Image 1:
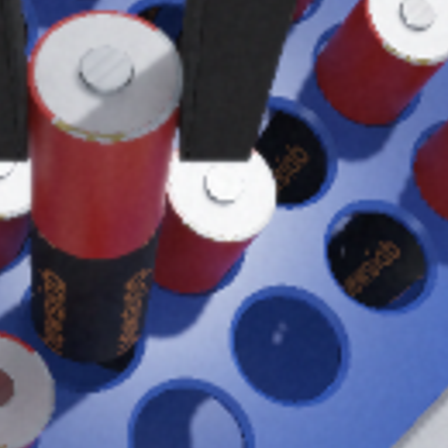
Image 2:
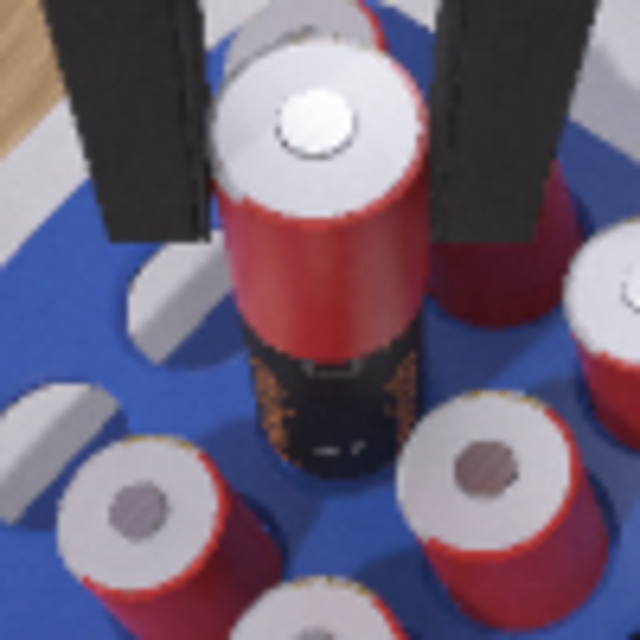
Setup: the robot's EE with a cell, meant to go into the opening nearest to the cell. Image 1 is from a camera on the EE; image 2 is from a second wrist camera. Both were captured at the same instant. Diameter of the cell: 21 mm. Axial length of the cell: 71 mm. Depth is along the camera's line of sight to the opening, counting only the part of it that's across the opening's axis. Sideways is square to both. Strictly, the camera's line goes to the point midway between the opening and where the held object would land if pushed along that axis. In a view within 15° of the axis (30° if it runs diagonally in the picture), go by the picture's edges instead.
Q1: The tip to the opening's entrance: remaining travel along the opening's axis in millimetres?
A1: 5.0 mm
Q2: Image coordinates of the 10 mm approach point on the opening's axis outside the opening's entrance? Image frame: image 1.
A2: (95, 308)
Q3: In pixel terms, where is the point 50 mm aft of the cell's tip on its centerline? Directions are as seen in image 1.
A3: (99, 157)
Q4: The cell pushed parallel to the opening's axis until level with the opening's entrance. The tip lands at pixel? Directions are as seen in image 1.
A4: (82, 321)
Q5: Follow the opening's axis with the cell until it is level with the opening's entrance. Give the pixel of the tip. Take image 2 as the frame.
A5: (350, 419)
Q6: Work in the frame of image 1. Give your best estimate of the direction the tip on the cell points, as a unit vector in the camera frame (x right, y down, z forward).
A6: [-0.04, 0.34, 0.94]
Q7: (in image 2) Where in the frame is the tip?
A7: (341, 402)
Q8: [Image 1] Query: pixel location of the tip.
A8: (88, 311)
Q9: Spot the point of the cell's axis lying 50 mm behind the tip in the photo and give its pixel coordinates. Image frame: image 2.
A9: (325, 223)
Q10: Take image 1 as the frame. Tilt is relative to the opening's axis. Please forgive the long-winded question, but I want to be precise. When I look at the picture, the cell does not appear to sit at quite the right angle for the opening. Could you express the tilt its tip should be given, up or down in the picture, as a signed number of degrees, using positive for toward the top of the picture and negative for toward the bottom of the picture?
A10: +4.4°
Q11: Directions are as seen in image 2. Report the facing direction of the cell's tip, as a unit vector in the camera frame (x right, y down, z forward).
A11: [0.04, 0.23, 0.97]
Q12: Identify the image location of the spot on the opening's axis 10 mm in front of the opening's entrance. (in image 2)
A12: (330, 375)
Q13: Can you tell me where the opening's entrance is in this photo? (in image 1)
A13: (82, 328)
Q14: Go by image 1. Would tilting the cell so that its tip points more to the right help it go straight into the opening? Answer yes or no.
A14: no
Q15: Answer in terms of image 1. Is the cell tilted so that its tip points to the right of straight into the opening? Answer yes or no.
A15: yes
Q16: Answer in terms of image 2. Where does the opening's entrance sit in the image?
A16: (350, 409)
